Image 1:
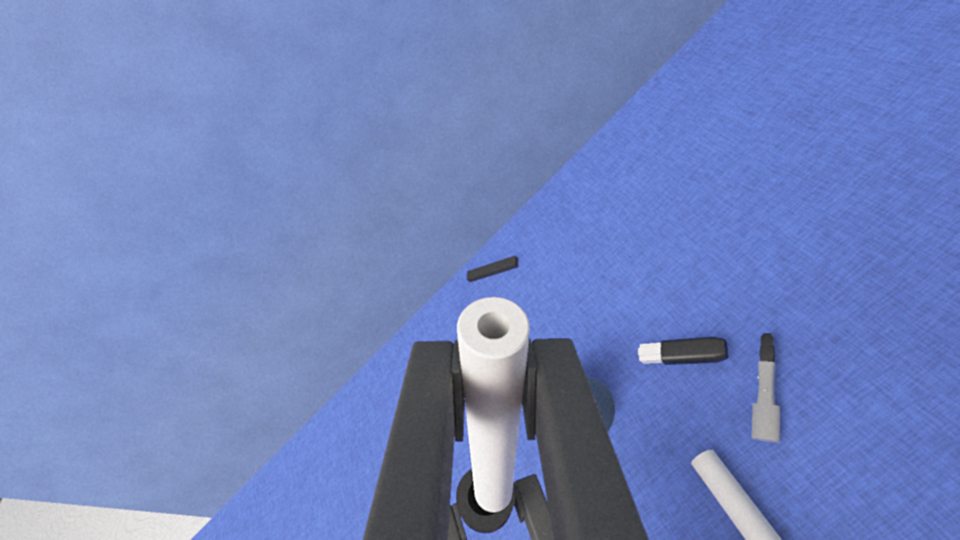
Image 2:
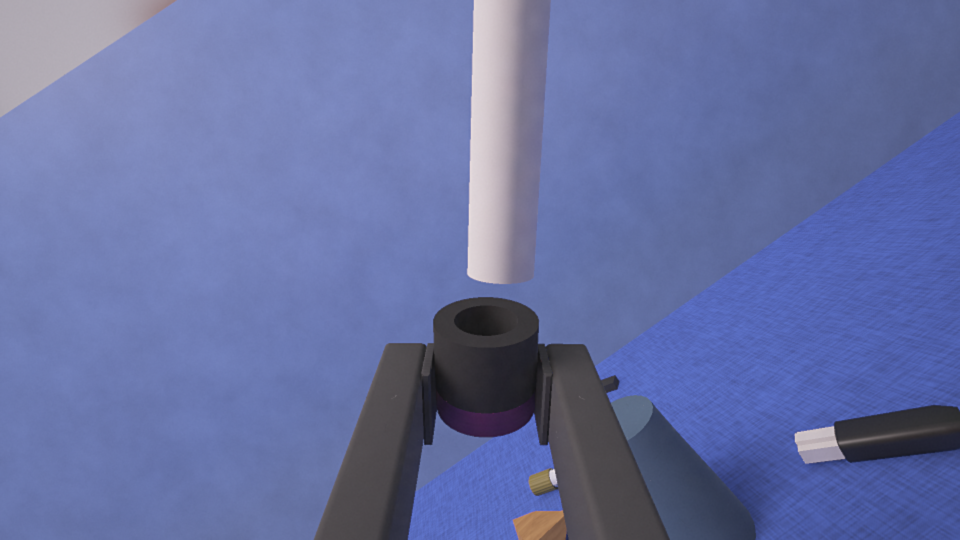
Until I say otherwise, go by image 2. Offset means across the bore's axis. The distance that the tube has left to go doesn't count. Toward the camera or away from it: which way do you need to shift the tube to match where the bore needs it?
Away
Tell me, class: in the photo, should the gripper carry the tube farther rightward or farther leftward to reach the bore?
It should carry it farther leftward.
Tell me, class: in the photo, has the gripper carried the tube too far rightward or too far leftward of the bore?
It has carried it too far rightward.
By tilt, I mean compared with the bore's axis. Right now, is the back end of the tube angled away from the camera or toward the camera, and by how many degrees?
Away from the camera, 6.9 degrees
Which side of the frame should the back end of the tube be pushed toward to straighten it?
Left
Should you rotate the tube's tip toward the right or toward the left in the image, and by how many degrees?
Toward the right, 1.6°
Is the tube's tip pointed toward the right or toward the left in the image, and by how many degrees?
Toward the left, 1.6°
